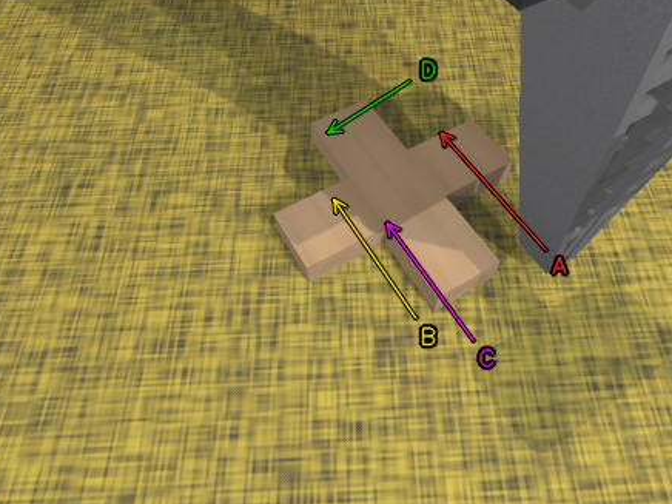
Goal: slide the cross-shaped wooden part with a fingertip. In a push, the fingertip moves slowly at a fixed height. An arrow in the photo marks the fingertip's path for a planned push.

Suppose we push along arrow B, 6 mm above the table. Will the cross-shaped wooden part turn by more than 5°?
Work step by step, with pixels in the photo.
The push goes from (416, 318) to (334, 199).
In the photo, it goes mostly up.
The center of mass is at (396, 195).
The push's line passes left of the center of mass.
Pushing up, left of the center of mass, turns it clockwise.
Answer: Yes
